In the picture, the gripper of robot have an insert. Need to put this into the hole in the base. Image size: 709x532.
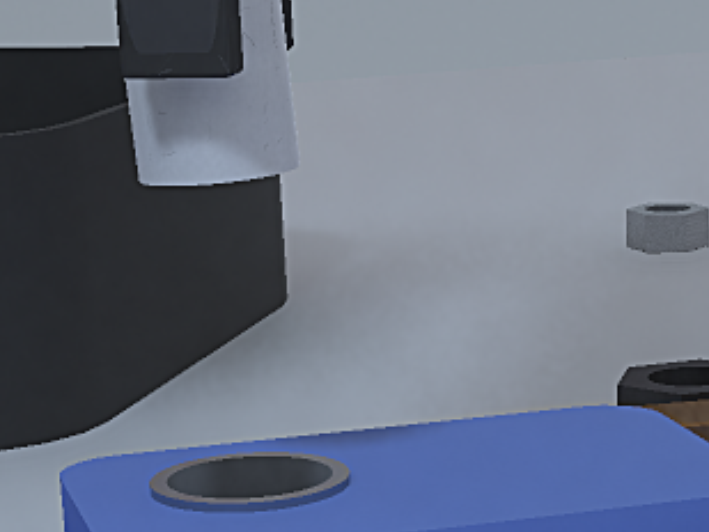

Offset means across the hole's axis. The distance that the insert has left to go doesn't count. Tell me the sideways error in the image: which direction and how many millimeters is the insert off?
Left, 1.2 mm
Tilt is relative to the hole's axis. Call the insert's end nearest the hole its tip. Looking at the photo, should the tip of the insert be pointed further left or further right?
It should be pointed further left.
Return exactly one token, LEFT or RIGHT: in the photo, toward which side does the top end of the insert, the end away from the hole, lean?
LEFT
